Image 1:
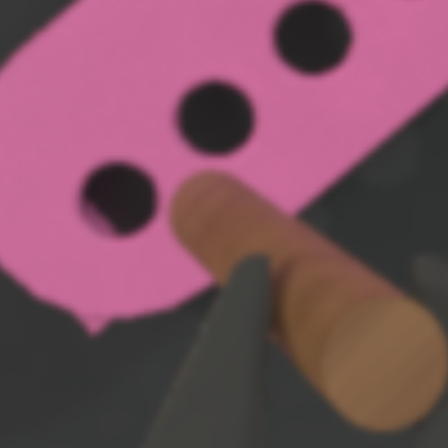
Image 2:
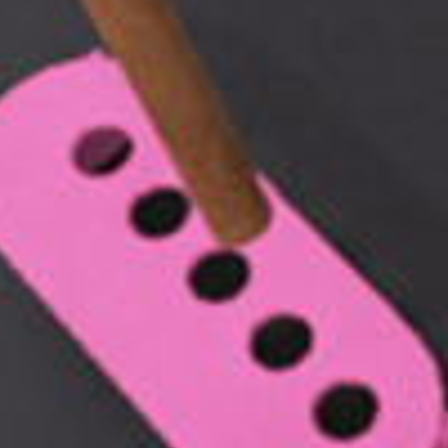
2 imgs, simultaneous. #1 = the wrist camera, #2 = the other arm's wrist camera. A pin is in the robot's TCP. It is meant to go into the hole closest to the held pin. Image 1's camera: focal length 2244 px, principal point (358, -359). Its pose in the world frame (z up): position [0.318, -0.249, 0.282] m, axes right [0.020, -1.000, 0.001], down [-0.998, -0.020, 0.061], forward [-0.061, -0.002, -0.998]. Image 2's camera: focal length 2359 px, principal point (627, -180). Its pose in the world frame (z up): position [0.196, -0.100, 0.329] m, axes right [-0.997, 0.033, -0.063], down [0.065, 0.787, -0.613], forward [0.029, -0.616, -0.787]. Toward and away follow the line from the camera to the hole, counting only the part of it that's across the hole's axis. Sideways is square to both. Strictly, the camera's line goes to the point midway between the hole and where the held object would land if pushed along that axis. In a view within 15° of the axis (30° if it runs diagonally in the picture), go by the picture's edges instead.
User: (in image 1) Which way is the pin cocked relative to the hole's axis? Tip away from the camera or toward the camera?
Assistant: away
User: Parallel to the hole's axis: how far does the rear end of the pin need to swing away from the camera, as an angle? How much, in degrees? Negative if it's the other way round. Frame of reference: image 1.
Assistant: 12
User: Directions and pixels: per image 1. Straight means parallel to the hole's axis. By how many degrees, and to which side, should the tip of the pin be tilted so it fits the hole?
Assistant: 10° to the right
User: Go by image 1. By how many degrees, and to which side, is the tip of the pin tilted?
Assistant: 10° to the left
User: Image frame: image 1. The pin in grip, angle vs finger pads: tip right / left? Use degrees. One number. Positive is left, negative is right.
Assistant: 13
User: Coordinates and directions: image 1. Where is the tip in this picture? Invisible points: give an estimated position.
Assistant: (211, 213)
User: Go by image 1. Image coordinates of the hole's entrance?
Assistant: (215, 121)
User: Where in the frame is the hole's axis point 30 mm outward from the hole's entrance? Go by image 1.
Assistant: (195, 211)
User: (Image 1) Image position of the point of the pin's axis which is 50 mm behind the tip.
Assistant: (324, 310)
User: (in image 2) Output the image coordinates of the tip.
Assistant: (242, 221)
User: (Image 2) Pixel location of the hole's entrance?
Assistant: (281, 339)
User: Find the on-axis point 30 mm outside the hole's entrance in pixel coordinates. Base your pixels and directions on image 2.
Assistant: (236, 228)
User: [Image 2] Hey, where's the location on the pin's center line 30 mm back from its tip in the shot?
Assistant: (151, 48)
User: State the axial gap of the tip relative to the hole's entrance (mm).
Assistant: 29.0 mm
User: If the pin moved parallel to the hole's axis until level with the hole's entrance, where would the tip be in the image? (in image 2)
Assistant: (285, 328)
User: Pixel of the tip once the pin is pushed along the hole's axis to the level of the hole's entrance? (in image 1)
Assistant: (229, 125)
